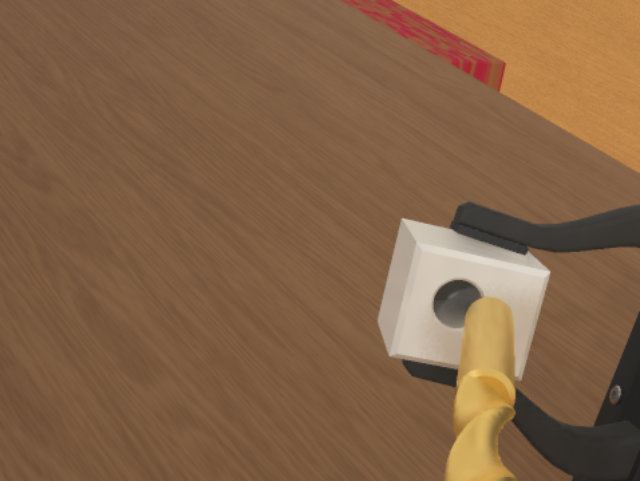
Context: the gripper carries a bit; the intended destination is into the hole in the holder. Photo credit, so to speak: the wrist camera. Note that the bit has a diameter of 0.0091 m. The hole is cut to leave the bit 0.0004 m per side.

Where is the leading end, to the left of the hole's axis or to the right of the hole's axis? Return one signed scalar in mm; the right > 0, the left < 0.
3.9
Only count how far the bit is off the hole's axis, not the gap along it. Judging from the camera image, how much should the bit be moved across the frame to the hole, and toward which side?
3.9 mm toward the left
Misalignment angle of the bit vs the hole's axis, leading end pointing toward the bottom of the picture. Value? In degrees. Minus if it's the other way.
-1.0
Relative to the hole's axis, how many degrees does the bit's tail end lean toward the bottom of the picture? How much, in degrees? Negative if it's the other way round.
1.0
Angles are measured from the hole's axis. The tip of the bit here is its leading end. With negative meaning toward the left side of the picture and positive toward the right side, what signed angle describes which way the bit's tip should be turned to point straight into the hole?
-11.6°
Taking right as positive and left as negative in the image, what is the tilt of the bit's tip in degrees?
11.6°
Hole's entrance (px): (458, 304)
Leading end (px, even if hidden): (489, 319)
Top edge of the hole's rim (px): (457, 280)
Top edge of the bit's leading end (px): (489, 300)
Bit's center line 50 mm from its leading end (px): (483, 419)
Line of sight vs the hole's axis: 17.2 deg
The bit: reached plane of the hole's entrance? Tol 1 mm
No
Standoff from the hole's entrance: 12.4 mm
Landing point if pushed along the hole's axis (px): (477, 302)
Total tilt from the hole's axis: 11.7 deg
